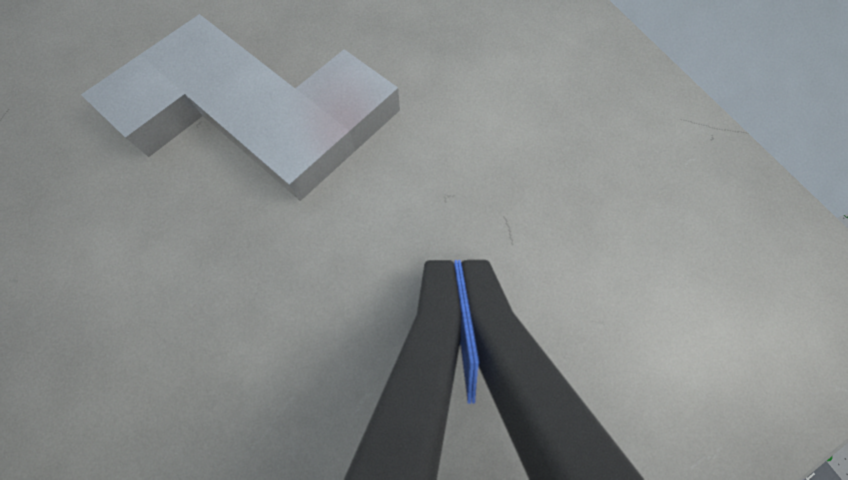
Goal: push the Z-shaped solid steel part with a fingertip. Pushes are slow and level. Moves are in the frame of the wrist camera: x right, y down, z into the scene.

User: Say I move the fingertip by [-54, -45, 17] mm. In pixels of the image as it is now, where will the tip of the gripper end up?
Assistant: [292, 140]

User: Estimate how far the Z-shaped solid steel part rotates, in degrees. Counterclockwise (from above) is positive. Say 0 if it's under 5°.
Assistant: 0
